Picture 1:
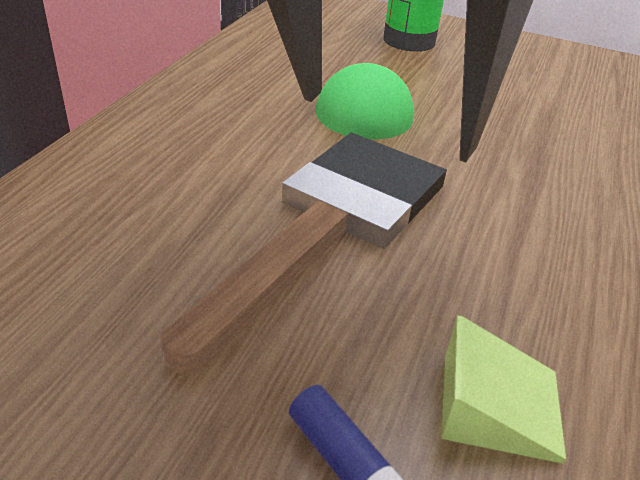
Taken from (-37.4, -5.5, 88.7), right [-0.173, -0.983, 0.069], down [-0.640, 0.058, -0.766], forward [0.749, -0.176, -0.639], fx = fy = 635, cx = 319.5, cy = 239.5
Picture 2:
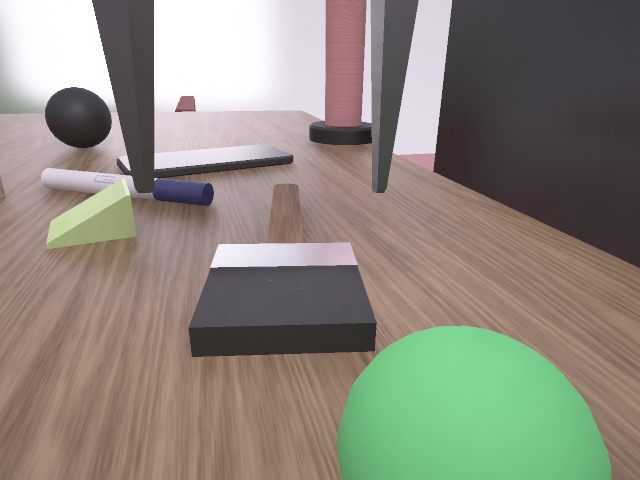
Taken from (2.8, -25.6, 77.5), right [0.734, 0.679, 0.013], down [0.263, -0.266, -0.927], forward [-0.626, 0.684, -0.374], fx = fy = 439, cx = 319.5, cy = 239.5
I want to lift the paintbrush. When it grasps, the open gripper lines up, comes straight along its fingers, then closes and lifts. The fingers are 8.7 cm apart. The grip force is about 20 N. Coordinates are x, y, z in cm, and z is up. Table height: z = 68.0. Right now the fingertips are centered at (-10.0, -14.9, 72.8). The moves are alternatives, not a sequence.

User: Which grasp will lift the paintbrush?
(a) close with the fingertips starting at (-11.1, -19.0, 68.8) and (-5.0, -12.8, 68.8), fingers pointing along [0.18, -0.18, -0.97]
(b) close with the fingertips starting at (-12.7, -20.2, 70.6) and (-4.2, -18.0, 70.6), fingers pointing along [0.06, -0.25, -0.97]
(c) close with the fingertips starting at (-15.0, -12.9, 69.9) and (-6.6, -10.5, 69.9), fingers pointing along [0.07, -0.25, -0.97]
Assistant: (a)

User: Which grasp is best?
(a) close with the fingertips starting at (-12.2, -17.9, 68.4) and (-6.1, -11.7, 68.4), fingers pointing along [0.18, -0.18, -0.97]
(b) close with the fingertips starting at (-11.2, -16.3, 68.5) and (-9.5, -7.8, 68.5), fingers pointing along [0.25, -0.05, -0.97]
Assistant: (a)

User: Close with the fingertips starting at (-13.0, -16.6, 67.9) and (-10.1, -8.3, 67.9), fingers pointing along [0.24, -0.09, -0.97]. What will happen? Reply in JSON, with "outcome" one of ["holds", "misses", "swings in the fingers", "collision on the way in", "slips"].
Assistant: {"outcome": "collision on the way in"}

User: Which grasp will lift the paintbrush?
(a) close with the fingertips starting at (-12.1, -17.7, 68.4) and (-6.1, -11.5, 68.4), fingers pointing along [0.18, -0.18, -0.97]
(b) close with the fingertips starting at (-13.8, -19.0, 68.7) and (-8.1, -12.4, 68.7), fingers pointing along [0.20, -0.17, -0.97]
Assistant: (a)

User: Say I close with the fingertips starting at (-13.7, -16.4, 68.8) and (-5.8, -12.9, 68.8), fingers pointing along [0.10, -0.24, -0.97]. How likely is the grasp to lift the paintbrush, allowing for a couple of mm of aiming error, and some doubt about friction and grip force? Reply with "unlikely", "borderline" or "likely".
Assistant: borderline
